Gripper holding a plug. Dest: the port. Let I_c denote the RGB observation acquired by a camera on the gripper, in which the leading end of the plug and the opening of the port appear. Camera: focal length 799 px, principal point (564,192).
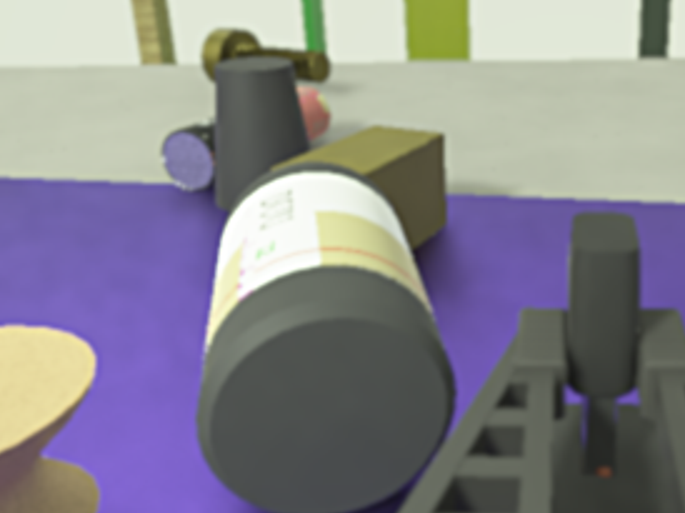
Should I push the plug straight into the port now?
Yes. It's lined up and straight, so guide it straight in.
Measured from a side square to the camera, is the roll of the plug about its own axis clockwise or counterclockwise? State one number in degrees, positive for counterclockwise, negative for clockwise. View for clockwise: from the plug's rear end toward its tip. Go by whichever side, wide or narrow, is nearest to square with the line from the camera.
4
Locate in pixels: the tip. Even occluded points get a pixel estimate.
(596,441)
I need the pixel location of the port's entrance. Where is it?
(598,447)
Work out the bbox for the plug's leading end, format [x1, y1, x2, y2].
[580, 415, 615, 469]
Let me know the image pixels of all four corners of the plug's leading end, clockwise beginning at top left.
(580,415), (610,416), (615,469), (582,468)
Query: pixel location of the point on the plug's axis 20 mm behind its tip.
(601,317)
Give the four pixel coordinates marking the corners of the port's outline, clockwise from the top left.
(579,420), (613,420), (618,476), (581,475)
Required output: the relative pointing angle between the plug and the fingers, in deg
90
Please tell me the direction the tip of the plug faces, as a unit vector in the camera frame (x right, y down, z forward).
[-0.02, 0.94, 0.34]
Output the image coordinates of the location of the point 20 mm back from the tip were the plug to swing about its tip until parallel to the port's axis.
(600,317)
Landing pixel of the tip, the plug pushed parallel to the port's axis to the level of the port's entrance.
(596,447)
